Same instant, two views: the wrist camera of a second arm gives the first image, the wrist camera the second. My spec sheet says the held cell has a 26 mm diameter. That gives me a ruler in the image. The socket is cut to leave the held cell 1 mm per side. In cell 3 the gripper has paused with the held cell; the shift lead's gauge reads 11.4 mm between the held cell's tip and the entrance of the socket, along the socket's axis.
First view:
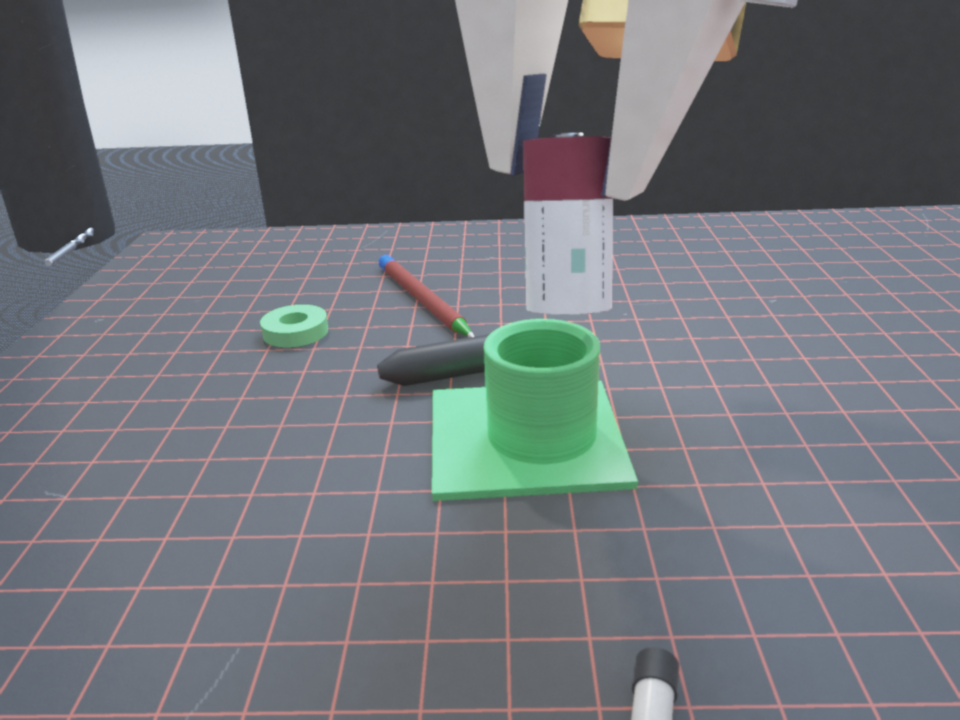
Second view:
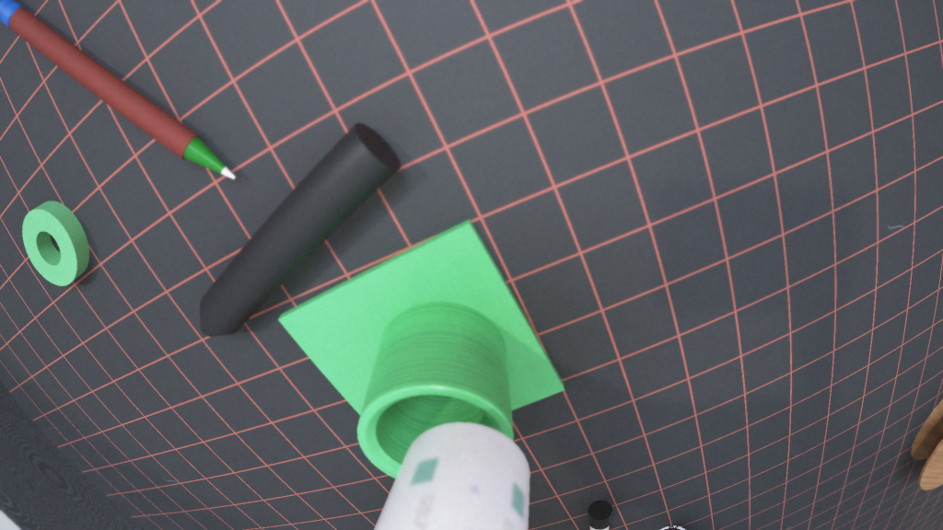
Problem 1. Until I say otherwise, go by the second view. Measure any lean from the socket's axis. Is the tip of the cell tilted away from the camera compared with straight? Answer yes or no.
yes
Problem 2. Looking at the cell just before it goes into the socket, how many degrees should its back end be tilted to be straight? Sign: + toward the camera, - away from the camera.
-14.5°
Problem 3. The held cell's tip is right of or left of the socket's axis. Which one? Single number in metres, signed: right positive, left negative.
0.0072
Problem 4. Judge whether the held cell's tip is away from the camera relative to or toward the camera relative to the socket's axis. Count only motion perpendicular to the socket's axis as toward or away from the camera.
toward
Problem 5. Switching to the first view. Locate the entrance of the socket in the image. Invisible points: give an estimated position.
[541, 343]
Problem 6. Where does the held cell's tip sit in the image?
[568, 308]
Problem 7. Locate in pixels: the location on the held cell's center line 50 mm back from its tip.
[567, 138]
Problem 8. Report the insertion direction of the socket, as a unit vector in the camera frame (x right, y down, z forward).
[0.04, 0.88, 0.47]
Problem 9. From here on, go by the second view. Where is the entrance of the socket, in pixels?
[434, 444]
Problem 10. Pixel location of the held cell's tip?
[466, 473]
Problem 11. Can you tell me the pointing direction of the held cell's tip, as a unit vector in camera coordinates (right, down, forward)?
[0.12, -0.22, 0.97]
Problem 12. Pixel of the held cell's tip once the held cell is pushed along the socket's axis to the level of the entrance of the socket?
[467, 434]
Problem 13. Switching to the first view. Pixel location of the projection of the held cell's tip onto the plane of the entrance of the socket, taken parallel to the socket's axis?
[568, 342]
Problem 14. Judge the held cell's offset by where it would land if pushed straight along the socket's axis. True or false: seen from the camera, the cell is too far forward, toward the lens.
False
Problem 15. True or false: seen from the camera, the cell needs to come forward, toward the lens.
True
